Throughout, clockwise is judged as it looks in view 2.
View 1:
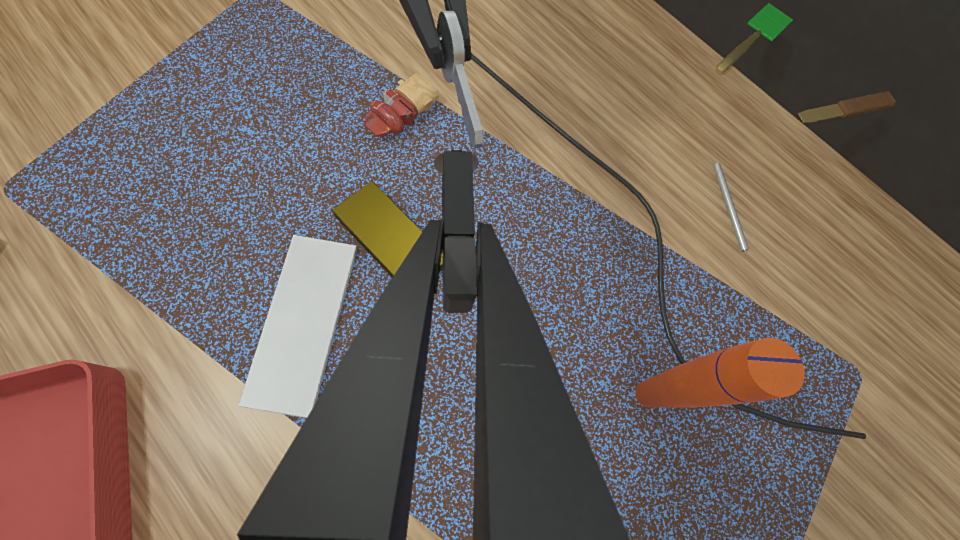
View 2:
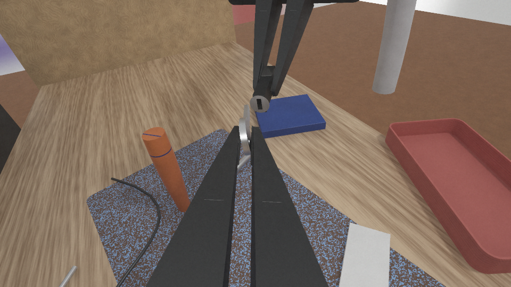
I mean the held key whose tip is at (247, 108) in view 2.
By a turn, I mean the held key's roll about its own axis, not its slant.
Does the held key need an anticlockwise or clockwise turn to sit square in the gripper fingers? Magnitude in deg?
clockwise, 14°
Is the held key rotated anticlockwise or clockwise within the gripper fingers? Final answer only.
anticlockwise
